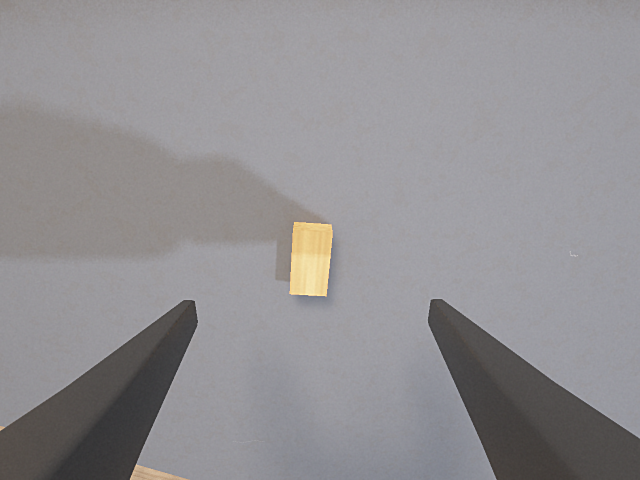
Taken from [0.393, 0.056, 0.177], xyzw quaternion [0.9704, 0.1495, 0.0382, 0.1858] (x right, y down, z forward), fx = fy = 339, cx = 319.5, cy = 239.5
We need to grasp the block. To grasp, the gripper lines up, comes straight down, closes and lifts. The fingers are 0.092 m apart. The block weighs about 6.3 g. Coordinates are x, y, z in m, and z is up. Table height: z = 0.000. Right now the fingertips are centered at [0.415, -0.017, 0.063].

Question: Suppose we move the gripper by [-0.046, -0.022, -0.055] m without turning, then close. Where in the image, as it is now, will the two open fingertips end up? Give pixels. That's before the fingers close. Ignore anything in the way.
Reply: [137, 266] and [304, 265]

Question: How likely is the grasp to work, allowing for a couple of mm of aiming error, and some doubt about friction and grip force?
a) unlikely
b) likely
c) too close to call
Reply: a

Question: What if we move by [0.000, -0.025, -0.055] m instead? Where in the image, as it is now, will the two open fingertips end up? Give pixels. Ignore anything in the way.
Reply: [219, 291] and [380, 290]

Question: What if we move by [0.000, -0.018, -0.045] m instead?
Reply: [217, 291] and [388, 290]
